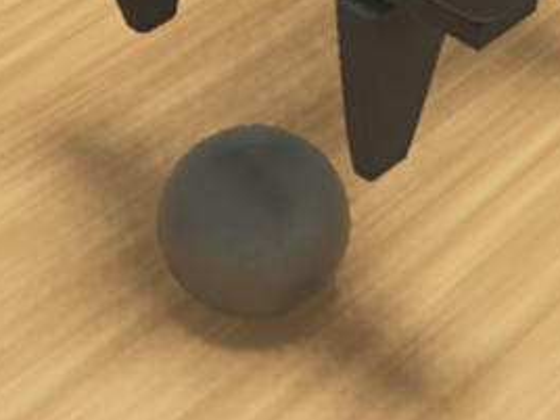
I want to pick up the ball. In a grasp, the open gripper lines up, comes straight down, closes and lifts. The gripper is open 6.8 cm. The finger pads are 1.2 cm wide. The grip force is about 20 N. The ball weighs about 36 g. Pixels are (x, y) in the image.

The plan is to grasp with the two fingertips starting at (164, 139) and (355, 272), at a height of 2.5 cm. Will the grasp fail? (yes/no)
no
